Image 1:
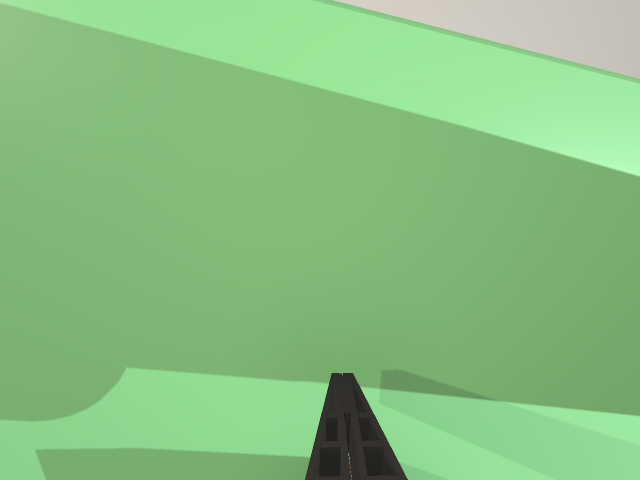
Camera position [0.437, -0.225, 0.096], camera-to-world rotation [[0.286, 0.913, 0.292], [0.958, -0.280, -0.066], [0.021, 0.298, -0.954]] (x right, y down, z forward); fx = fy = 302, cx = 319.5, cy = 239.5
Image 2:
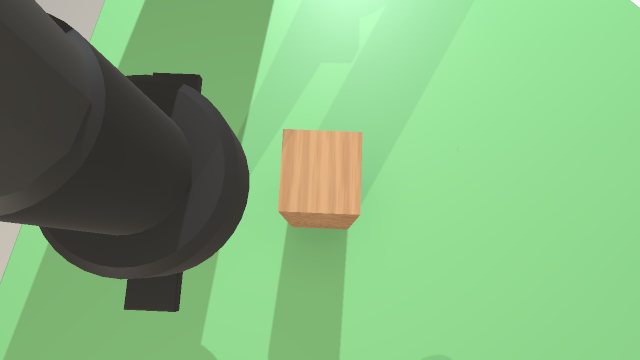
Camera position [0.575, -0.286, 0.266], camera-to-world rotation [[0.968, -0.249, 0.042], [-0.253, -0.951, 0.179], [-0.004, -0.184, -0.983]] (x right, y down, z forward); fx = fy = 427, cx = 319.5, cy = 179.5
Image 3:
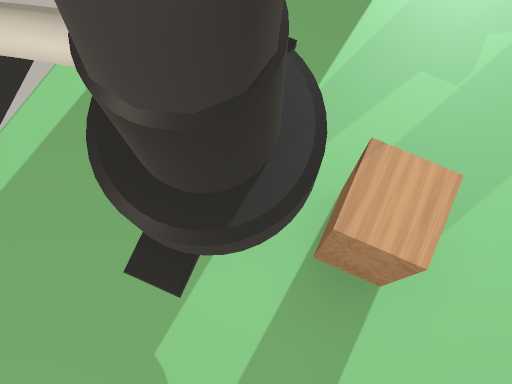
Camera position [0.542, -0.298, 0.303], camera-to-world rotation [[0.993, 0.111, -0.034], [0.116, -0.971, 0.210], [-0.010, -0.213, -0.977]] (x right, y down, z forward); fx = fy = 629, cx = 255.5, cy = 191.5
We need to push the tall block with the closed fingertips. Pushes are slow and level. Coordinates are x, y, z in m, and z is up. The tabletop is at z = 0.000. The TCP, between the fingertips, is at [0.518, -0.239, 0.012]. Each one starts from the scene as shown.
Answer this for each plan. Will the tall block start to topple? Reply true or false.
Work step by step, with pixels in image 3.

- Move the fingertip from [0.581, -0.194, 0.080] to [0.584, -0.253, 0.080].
Center of mass: [376, 222]
Path: [397, 60] to [394, 213]
The push is 0.080 m up, and the edge of the base is 0.021 m past the center of mass.
Tipping takes table friction over about 0.3, and most tables have more.
Answer: true

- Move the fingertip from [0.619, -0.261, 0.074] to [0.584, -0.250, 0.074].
Center of mass: [376, 222]
Path: [483, 248] to [391, 209]
The push is 0.074 m up, and the edge of the base is 0.017 m past the center of mass.
Tipping takes table friction over about 0.2, and most tables have more.
Answer: true
